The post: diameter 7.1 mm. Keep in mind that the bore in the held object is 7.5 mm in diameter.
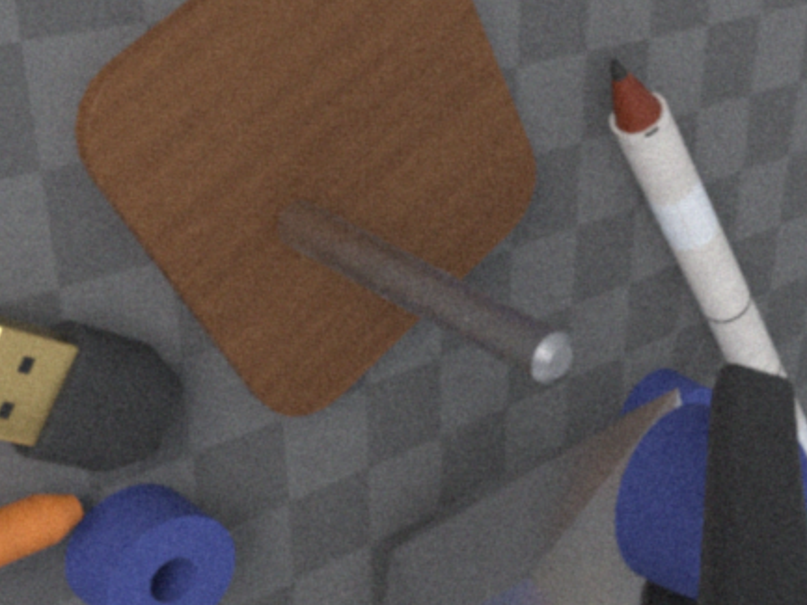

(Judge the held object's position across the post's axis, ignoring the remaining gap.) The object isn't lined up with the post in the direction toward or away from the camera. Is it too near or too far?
Too near
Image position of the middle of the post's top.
[560, 362]
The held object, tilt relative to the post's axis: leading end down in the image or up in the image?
down
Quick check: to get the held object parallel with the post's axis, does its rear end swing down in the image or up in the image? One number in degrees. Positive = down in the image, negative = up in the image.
7
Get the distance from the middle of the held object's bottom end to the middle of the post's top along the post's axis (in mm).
25.9
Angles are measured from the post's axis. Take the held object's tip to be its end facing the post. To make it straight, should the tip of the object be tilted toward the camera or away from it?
The tip should be tilted 4° toward the camera.
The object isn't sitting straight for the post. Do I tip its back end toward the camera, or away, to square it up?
Away
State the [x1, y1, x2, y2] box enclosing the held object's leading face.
[613, 402, 730, 577]
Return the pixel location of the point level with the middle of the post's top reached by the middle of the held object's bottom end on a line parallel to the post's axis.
[518, 402]
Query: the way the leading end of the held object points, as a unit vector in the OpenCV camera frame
[-0.77, -0.27, 0.58]
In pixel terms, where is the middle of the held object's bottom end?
[674, 490]
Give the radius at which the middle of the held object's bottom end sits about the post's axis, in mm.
7.8
